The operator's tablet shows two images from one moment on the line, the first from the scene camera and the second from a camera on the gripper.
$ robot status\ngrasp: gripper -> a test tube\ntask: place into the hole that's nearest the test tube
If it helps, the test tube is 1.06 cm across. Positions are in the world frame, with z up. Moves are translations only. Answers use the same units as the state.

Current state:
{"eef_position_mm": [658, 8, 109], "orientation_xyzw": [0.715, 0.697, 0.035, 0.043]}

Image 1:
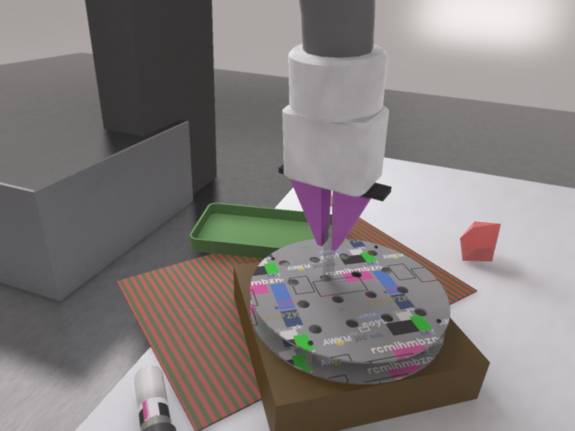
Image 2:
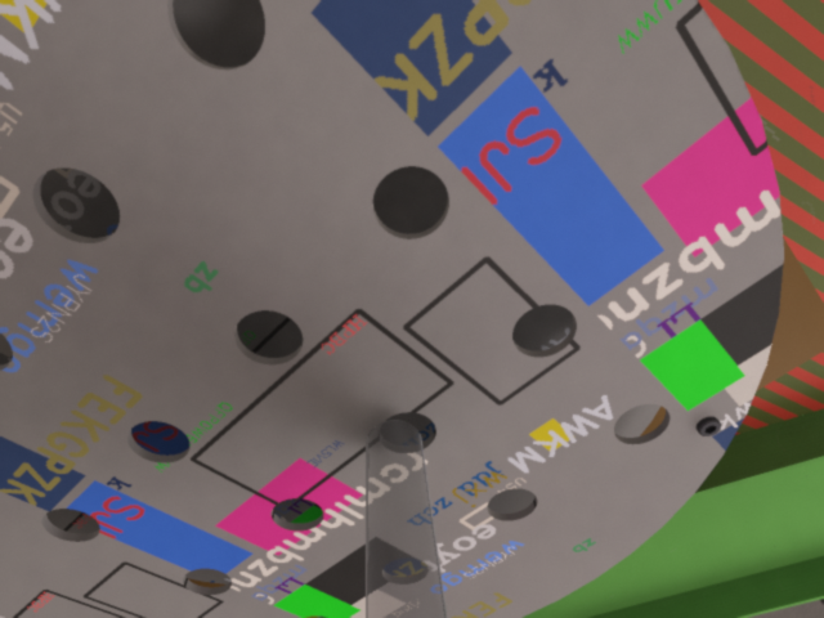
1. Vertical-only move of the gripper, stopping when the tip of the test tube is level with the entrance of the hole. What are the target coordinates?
[658, 8, 107]
